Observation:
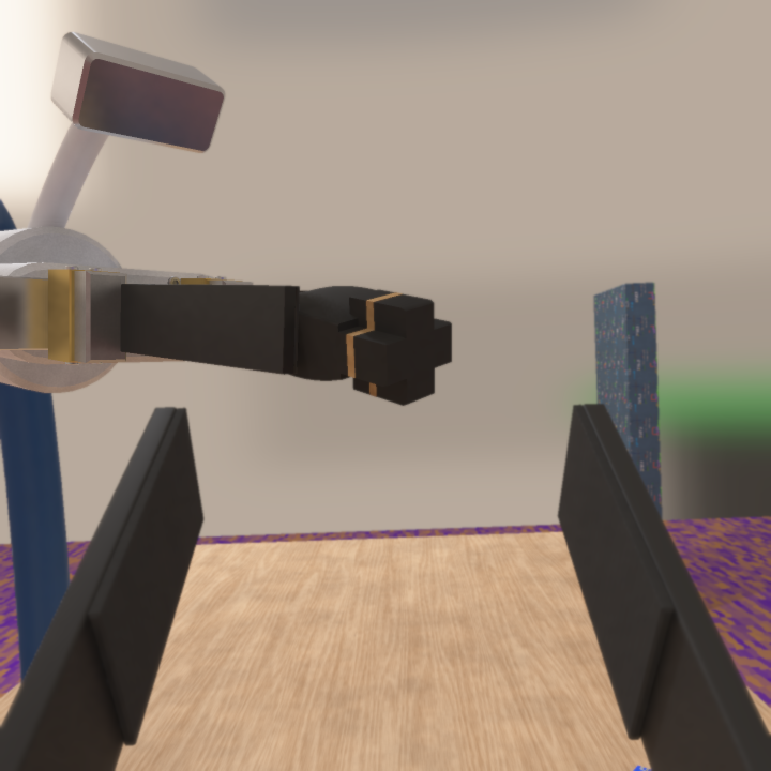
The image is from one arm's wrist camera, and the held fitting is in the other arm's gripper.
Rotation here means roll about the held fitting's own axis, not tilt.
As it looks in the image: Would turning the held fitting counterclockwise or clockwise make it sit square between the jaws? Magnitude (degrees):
13 deg clockwise
